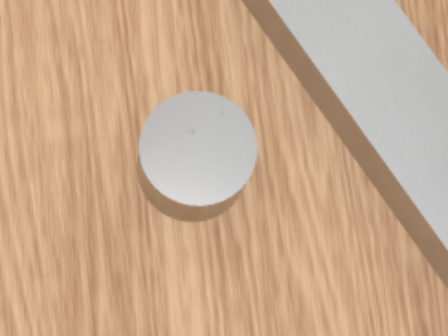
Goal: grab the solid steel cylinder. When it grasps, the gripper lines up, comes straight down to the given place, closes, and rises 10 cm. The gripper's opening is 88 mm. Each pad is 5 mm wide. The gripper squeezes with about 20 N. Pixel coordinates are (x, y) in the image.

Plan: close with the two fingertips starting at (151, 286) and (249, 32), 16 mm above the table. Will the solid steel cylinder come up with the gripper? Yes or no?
Yes
